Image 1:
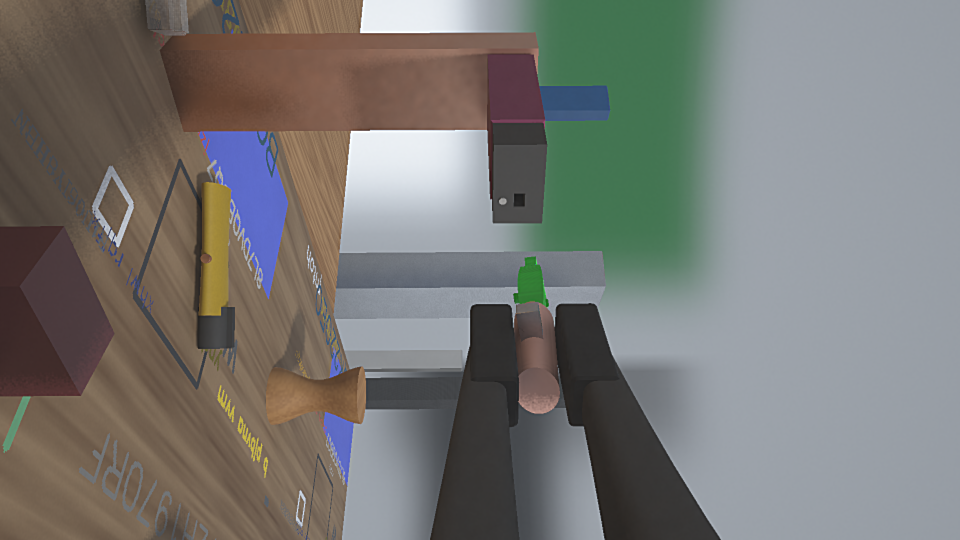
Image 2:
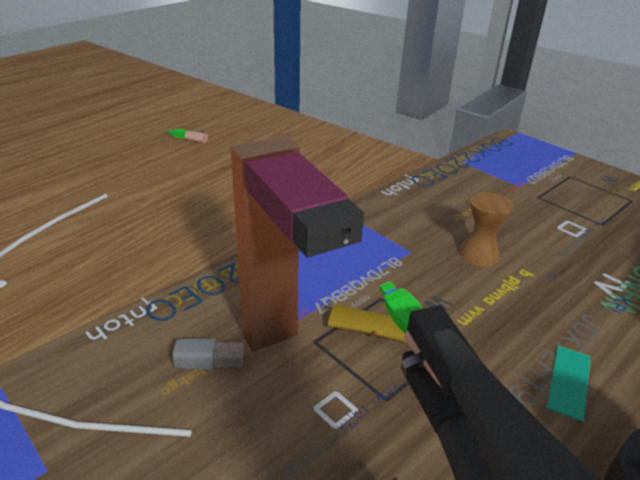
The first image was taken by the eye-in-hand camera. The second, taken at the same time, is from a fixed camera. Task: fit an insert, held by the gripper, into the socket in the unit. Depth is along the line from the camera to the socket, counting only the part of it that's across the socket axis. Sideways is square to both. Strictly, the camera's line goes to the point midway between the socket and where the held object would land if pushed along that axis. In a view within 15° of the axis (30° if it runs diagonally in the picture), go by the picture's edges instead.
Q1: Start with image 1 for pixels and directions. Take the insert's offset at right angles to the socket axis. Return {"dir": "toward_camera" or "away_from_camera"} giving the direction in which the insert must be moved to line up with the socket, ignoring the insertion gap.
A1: {"dir": "away_from_camera"}

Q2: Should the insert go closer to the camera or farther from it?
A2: Farther

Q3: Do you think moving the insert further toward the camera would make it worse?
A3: Yes

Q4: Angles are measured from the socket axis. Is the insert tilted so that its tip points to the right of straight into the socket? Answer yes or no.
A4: yes

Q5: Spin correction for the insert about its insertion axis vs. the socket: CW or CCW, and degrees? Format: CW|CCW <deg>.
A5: CW 10.1

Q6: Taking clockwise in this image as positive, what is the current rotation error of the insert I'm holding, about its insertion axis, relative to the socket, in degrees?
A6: -10.1°

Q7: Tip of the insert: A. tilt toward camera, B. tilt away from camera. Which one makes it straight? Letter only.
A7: A

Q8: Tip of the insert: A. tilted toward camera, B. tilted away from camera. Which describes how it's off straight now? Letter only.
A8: B

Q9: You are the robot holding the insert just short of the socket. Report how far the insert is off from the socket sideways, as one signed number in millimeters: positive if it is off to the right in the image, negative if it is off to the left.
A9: +1 mm

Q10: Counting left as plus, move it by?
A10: 1 mm

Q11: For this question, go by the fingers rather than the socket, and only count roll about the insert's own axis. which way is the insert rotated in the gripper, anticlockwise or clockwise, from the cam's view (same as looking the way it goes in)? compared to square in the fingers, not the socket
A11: anticlockwise
